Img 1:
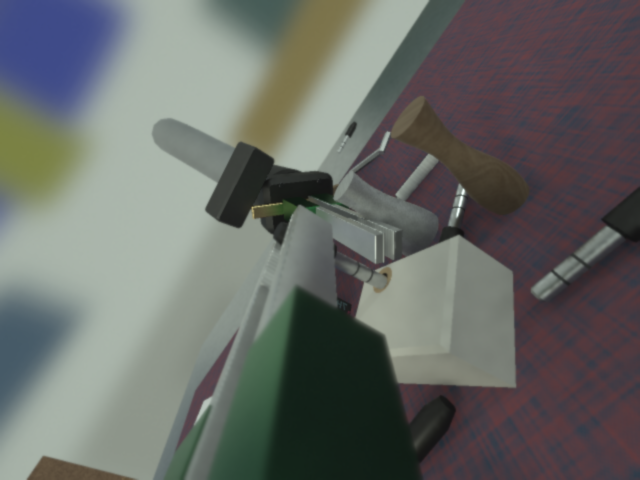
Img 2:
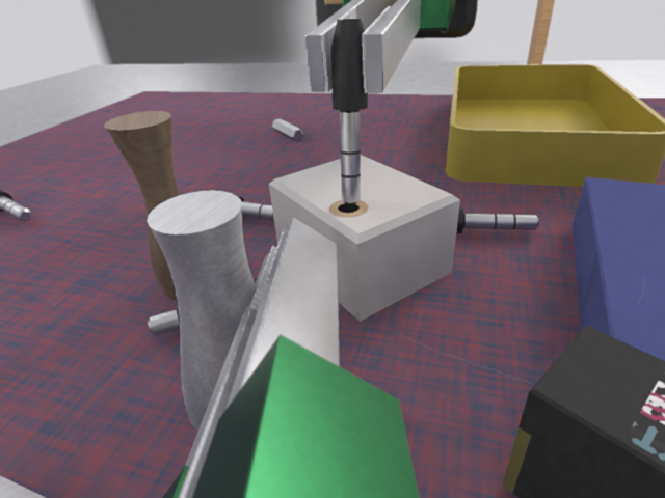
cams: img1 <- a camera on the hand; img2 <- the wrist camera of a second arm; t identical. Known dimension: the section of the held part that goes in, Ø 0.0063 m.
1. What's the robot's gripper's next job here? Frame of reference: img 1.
Tilt the held part's back end 2° toward the top of the picture and 7° to the far side, pivoting on its tip. Move the held part 0.11 cm toward the top of the picture and 0.31 cm to the far side. Then slide it straight in.
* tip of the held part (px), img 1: [383, 283]
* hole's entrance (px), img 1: [382, 279]
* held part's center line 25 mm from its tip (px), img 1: [338, 260]
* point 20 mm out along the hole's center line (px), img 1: [346, 259]
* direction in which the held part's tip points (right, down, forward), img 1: [0.80, 0.43, 0.42]
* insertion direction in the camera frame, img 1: [0.83, 0.48, 0.29]
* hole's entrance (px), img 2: [348, 208]
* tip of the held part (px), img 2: [350, 202]
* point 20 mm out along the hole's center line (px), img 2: [346, 149]
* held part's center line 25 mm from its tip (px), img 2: [350, 125]
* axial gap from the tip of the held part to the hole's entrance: 0.04 cm
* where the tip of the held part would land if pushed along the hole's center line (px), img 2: [350, 203]
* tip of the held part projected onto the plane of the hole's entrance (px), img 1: [384, 283]
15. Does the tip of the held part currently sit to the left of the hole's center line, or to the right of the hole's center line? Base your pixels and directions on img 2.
right
